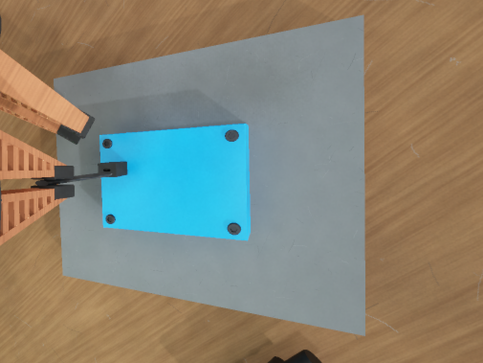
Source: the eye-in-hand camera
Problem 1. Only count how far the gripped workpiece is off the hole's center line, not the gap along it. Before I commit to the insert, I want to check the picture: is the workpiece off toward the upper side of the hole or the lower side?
It's off toward the lower side in the picture.

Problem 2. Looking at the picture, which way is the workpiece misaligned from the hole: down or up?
Down

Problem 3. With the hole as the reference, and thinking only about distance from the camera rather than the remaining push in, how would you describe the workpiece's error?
Closer to the camera than the target

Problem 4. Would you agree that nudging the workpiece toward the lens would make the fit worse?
Yes

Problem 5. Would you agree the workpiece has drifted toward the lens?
Yes
